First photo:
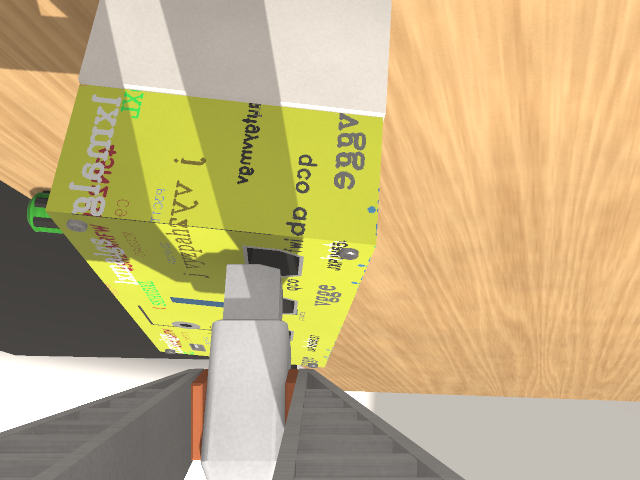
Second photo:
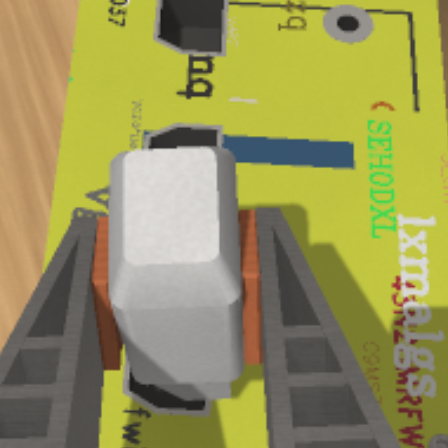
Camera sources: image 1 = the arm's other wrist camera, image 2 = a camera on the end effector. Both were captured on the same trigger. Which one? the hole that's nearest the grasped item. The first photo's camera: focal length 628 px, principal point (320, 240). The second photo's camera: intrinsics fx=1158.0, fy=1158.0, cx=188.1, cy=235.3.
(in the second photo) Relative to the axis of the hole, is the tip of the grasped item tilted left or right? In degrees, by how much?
Right, 4.4 degrees
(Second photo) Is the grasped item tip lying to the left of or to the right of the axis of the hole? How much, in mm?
Right, 3.6 mm
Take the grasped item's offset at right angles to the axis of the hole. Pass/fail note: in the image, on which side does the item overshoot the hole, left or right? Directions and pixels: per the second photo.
Right
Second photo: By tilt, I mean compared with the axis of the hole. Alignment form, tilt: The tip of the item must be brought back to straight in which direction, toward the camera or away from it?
The tip must be brought back 6.3° toward the camera.
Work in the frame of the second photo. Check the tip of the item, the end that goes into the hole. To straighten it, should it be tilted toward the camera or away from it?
Toward the camera
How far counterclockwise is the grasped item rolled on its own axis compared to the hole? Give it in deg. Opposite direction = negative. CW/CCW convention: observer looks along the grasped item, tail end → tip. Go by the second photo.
4.3
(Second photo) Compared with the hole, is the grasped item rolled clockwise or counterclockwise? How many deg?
Counterclockwise, 4.3 degrees
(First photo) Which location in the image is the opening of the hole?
(273, 263)
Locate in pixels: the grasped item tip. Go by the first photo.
(256, 280)
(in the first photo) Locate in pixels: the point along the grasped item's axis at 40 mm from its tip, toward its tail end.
(248, 447)
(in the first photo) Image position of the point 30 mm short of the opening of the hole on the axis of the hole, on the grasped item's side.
(259, 384)
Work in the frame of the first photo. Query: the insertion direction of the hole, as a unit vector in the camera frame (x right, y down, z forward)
[0.08, -0.92, 0.37]
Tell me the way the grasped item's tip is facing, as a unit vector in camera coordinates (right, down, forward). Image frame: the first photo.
[0.00, -0.88, 0.47]
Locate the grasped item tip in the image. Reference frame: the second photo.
(191, 345)
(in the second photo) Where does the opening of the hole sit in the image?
(169, 355)
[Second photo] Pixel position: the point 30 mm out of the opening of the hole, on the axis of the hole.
(171, 264)
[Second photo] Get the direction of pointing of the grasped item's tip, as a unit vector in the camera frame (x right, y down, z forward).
[0.05, 0.43, 0.90]
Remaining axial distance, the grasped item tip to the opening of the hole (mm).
4.8 mm
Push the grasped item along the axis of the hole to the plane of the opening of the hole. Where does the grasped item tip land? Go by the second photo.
(190, 358)
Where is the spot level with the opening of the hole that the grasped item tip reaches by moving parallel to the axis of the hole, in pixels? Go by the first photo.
(259, 261)
